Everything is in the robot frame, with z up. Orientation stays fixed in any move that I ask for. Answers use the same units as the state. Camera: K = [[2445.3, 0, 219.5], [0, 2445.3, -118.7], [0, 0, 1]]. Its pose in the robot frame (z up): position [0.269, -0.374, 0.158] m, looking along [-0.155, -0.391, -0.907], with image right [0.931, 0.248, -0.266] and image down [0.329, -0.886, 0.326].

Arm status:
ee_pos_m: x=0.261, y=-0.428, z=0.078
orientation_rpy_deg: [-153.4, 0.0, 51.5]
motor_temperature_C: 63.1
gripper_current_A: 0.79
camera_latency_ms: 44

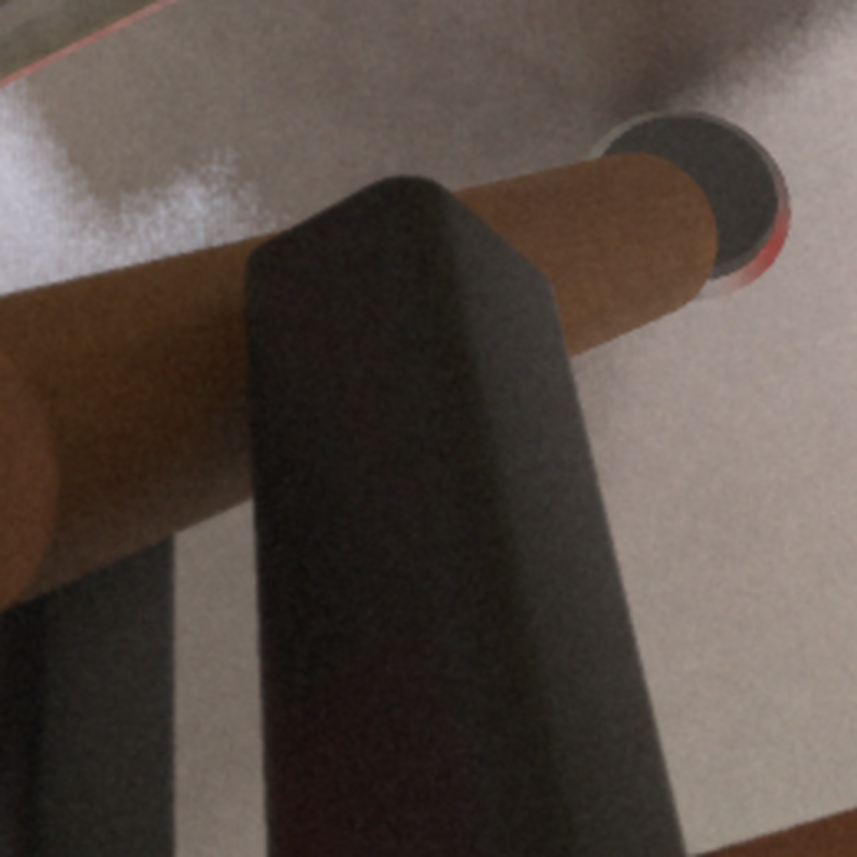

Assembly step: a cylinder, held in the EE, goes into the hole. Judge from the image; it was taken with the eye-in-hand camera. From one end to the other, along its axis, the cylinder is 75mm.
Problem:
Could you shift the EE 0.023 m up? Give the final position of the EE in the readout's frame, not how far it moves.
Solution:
x=0.261, y=-0.428, z=0.101
